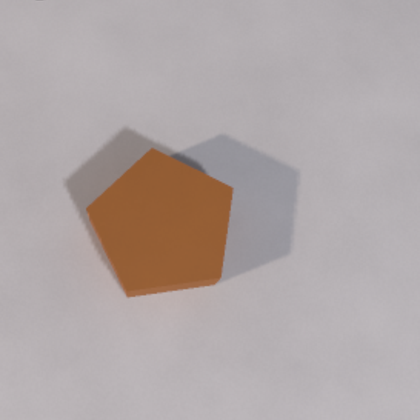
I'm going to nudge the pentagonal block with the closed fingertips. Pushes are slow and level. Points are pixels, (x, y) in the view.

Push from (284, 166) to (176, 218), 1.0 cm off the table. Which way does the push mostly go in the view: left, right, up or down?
left

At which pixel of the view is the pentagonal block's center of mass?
(162, 227)

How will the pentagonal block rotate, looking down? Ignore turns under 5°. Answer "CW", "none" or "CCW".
none
